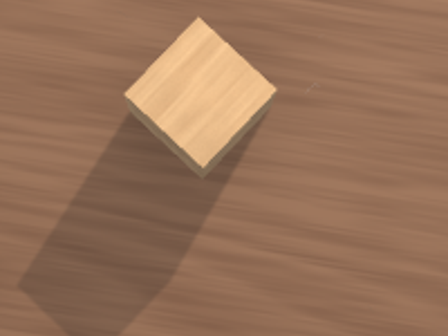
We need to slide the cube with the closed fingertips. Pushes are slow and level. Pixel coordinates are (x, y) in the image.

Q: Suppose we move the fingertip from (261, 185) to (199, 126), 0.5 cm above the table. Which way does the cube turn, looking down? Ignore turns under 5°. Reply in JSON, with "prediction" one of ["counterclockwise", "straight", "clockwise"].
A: {"prediction": "clockwise"}
